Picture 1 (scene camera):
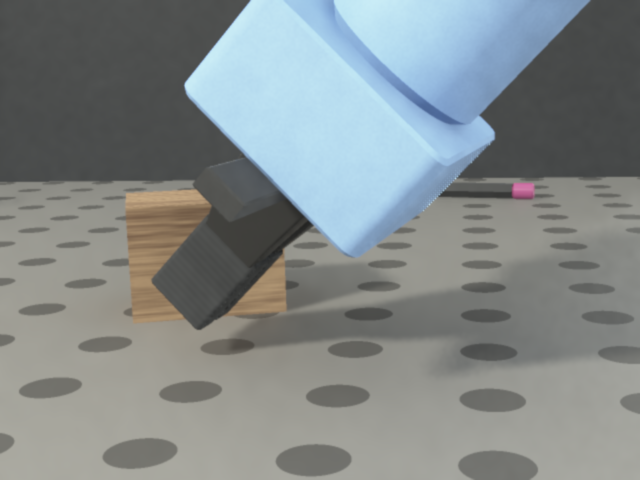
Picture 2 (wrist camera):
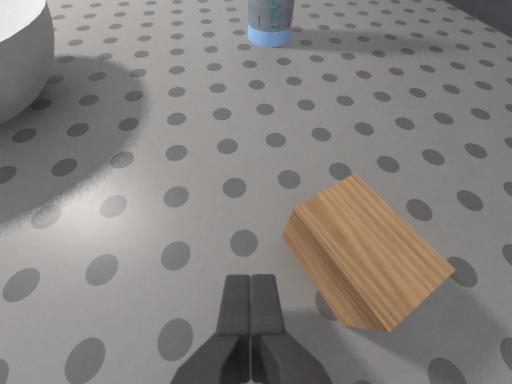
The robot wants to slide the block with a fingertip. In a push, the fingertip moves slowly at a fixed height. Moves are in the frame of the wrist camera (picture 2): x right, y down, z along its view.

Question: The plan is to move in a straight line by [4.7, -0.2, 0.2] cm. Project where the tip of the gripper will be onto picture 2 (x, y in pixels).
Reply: [353, 287]

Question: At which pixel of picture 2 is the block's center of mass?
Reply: [348, 249]

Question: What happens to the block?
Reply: It slides, and turns counterclockwise by about 35° (seen from above).
